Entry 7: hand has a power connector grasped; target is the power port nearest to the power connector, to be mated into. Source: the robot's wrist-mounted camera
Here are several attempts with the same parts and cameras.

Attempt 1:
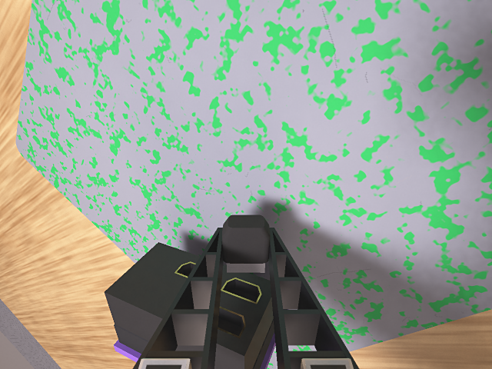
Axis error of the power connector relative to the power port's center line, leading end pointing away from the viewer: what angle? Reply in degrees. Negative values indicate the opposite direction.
0
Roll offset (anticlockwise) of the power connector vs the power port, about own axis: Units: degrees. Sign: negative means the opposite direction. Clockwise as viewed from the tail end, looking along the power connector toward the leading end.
25
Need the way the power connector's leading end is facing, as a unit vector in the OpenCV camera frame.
[-0.01, 0.87, 0.48]

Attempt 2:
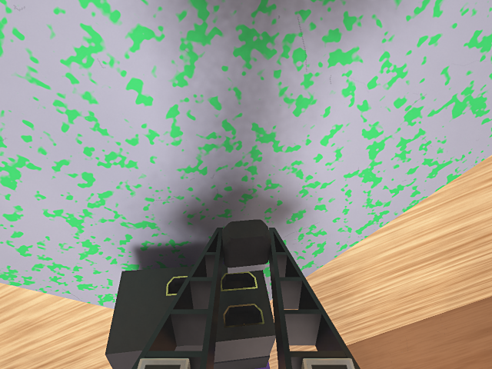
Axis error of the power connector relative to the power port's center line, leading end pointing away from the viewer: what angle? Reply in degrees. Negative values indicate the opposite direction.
2
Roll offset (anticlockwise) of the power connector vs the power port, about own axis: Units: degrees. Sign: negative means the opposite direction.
-1
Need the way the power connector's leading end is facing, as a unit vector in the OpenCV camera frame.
[-0.02, 0.75, 0.66]

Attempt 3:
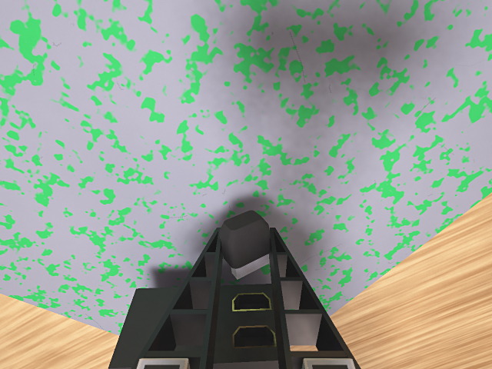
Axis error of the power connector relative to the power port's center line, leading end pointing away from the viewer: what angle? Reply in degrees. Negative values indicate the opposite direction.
-3
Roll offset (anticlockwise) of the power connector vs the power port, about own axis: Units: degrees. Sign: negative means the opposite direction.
28
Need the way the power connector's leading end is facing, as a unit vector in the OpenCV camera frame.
[0.11, 0.89, 0.44]
